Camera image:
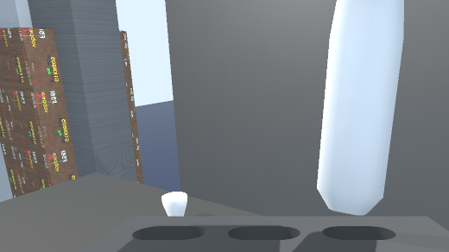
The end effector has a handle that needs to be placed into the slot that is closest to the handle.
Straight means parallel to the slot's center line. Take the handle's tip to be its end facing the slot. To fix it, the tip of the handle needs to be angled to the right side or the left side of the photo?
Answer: It needs to be angled to the right side.

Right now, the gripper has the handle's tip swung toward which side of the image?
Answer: Left

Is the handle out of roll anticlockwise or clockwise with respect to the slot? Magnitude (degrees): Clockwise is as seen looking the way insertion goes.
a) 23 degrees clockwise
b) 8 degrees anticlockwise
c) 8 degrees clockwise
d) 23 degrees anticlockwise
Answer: a

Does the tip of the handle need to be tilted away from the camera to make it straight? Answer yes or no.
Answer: no

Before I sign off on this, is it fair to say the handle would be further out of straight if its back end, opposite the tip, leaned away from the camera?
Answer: No
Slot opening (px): (358, 232)
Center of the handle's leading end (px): (347, 209)
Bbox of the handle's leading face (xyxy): [328, 204, 367, 215]
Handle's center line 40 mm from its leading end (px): (368, 11)
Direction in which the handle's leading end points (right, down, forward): [-0.06, 0.97, 0.23]
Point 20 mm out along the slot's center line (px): (361, 140)
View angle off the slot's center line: 73 degrees
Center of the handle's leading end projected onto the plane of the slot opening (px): (346, 232)
